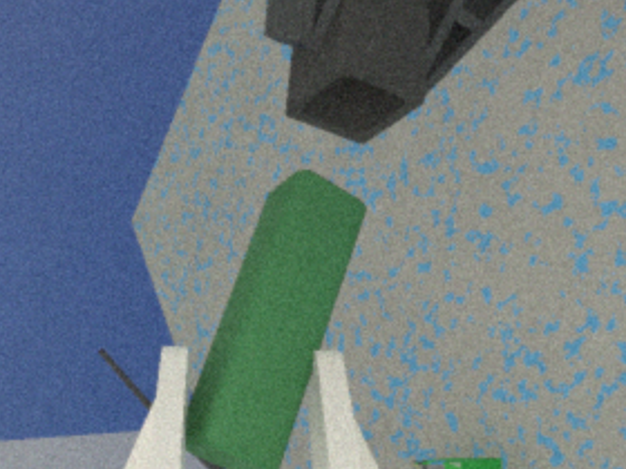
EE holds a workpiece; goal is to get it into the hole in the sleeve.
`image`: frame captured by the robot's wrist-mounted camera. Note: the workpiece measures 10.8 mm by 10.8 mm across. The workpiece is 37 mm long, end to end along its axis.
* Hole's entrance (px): (352, 108)
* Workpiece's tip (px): (317, 199)
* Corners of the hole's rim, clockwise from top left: (296, 113), (342, 74), (411, 102), (361, 137)
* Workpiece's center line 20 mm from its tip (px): (268, 335)
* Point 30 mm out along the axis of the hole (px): (334, 316)
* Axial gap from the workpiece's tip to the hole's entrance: 15.5 mm
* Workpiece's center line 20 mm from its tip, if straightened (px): (303, 347)
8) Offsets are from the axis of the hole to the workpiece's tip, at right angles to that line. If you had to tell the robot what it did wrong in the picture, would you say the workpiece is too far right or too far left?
I'd say it's too far left.
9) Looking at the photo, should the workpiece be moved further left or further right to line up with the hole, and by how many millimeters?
Further right, 3.6 mm
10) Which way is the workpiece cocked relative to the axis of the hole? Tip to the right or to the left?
Right
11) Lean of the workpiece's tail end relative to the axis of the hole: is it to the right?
No
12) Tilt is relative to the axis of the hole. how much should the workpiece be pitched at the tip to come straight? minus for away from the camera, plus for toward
+6°
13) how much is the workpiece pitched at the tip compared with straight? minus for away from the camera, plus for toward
-6°
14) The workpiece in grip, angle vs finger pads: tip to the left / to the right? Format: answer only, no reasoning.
Right
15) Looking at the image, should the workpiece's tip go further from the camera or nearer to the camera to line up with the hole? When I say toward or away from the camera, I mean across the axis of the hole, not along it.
Further
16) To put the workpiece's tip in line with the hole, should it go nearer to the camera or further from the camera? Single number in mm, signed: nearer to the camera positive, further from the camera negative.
-4.0
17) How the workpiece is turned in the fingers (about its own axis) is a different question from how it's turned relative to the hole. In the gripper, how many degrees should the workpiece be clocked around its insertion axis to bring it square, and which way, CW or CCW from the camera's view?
24° CCW
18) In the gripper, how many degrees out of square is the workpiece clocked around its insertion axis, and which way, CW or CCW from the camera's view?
24° CW
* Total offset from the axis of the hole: 5.4 mm
